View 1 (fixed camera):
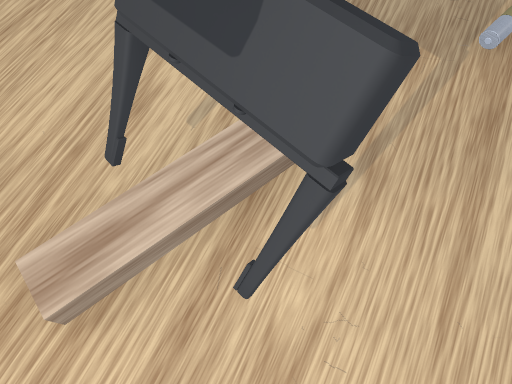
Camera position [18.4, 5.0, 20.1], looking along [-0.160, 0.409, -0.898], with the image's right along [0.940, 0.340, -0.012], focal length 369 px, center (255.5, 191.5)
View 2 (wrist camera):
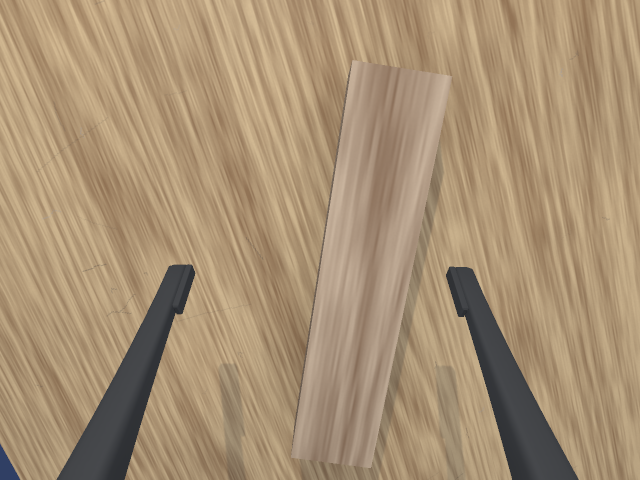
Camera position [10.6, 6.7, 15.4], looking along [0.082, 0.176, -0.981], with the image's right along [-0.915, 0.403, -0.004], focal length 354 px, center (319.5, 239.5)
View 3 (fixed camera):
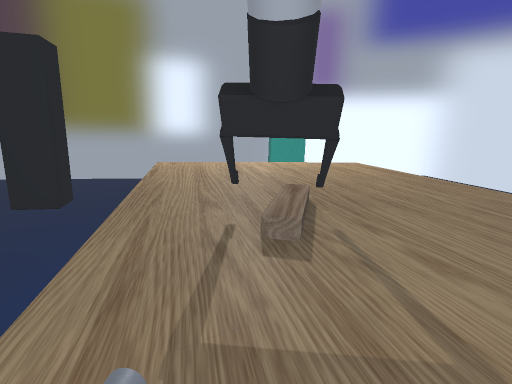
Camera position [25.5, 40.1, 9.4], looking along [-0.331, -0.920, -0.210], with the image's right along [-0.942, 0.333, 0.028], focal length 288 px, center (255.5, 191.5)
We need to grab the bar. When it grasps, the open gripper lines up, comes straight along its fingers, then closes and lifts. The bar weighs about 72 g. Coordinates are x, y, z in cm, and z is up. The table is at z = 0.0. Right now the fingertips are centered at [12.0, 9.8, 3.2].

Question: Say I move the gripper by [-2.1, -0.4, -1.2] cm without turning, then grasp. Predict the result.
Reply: It's held firmly, and lifts cleanly.
